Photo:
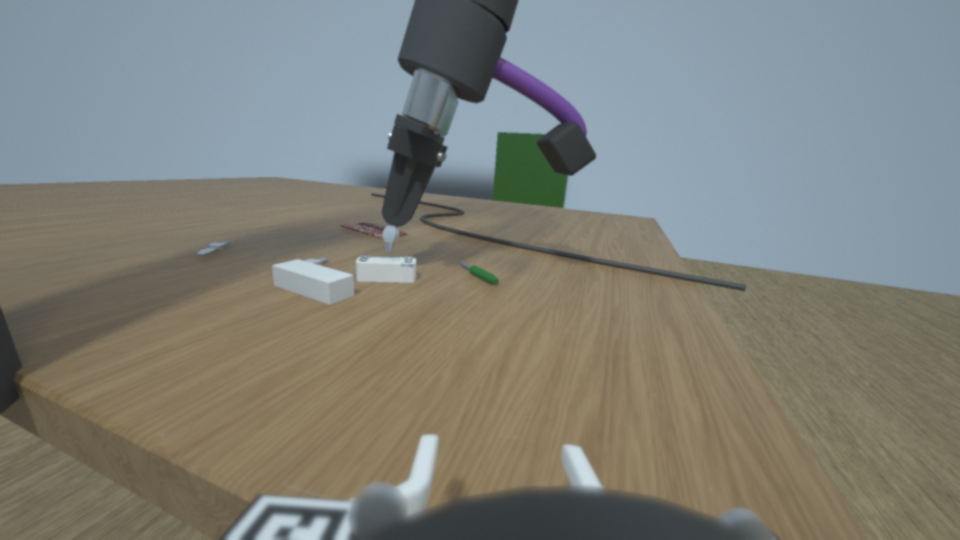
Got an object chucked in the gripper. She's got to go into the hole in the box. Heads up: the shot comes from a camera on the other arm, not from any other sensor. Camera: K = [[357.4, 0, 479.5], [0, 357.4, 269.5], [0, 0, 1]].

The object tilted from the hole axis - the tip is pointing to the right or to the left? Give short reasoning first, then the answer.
Tip at (388, 252)
20 mm back along its center line: (392, 227)
If it were straight, that would be at (388, 227)
The difference has a component of 3.9 px to the right
At about 1.35 px/mm, that's 3.9 / 1.35 = 2.9 mm
Its rear end leans asin(2.9 / 20) = 8° that way, so its tip points to the left
Answer: Left

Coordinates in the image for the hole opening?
(396, 259)

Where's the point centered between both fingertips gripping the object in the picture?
(394, 224)

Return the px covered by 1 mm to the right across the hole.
1.3

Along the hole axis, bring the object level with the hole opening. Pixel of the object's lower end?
(388, 258)
